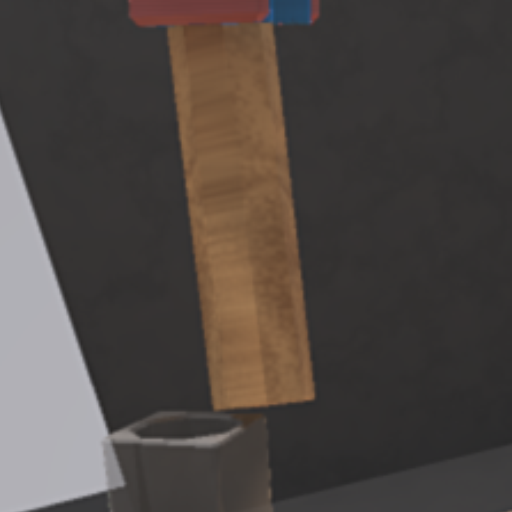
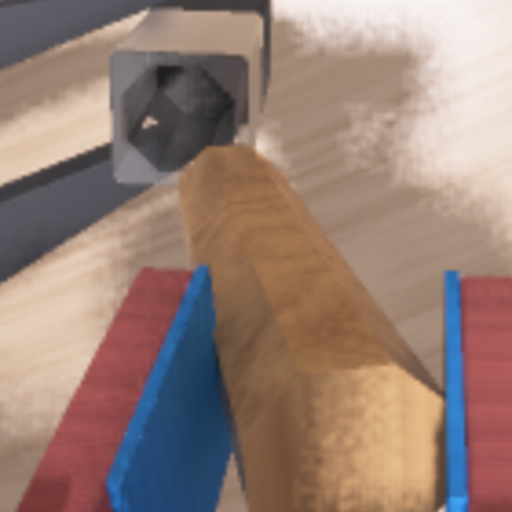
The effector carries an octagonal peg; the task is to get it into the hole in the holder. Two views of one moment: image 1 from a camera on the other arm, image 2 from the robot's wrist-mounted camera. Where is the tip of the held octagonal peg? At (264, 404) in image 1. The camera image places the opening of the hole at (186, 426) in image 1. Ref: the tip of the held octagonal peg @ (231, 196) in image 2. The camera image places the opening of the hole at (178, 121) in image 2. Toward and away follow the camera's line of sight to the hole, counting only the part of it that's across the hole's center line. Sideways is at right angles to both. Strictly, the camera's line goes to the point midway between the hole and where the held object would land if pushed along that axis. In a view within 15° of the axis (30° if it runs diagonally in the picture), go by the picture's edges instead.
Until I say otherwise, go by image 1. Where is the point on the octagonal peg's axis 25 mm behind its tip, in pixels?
(244, 239)
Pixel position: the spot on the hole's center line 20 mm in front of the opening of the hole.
(174, 291)
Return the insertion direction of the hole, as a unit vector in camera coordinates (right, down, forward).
[0.06, 0.95, 0.31]
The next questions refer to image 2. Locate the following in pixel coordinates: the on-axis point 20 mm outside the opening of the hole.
(155, 172)
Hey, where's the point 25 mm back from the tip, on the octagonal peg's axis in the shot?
(253, 249)
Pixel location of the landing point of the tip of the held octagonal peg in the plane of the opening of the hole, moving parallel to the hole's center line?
(232, 191)
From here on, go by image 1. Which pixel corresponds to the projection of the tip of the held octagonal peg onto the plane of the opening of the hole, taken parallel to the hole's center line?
(265, 417)
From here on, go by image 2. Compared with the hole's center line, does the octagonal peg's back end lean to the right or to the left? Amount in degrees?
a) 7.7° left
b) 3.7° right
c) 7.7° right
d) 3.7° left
c
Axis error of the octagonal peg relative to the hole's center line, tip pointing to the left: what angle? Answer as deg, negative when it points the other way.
7.7
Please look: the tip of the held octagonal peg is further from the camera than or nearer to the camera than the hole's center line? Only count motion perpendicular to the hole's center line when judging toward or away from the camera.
further
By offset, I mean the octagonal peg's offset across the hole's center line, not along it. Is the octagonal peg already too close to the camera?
No
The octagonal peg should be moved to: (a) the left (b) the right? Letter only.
a
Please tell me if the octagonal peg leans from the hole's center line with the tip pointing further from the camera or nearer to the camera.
further
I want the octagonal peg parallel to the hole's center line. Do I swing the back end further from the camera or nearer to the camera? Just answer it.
further
